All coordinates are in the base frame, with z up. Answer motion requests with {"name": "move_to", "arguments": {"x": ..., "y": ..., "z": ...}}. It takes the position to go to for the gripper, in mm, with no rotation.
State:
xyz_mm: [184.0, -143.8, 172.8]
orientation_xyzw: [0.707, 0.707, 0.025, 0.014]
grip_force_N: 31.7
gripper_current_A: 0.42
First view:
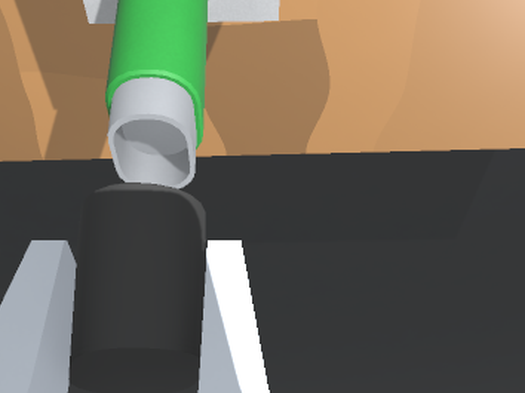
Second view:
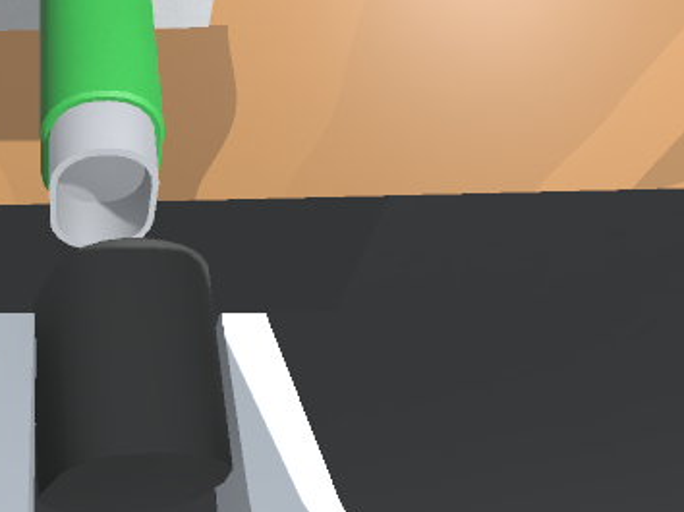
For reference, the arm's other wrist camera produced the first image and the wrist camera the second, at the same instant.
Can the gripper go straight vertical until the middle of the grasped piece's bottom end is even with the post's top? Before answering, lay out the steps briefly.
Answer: Now at [184.0, -143.8, 172.8]
Move by [0.0, 0.0, -23.3]
x: 184.0 + 0.0 = 184.0
y: -143.8 + 0.0 = -143.8
z: 172.8 - 23.3 = 149.5
Final answer: {"name": "move_to", "arguments": {"x": 184.0, "y": -143.8, "z": 149.5}}

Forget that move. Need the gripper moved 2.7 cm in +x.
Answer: {"name": "move_to", "arguments": {"x": 211.0, "y": -143.8, "z": 172.8}}
